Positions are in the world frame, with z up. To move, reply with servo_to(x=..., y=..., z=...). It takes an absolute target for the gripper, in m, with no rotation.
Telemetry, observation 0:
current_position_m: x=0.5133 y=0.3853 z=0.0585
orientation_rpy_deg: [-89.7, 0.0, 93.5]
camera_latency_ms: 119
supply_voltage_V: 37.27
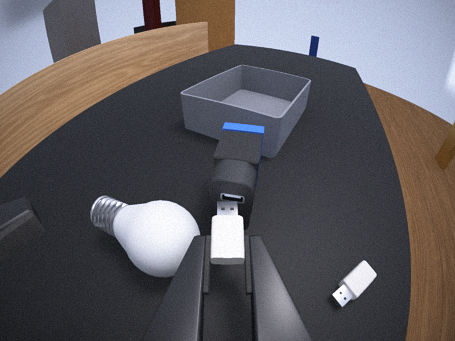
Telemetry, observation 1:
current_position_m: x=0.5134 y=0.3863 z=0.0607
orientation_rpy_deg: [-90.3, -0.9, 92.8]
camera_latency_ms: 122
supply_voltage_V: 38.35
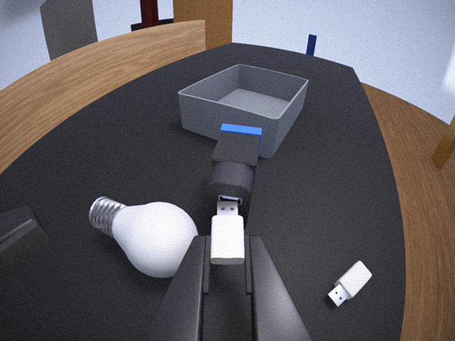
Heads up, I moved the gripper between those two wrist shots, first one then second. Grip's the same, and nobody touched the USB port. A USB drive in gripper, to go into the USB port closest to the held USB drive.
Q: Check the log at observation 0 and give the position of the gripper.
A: x=0.5133 y=0.3853 z=0.0585

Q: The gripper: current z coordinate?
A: 0.0607
